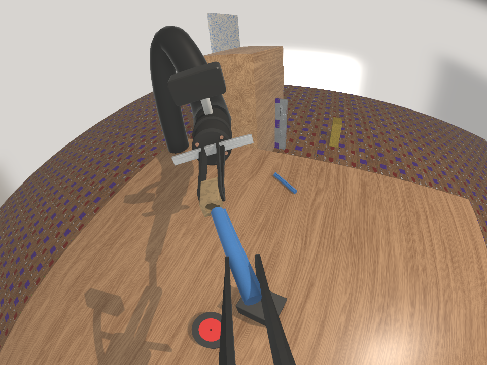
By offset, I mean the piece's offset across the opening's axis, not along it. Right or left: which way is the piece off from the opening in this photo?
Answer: It's off to the right.
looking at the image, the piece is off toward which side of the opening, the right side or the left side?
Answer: the right side
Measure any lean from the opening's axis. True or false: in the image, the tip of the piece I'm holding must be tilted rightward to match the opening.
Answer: True
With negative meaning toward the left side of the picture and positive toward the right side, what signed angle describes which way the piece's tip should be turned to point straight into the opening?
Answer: +11°
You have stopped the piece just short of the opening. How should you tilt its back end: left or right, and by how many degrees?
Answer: Left, 11°
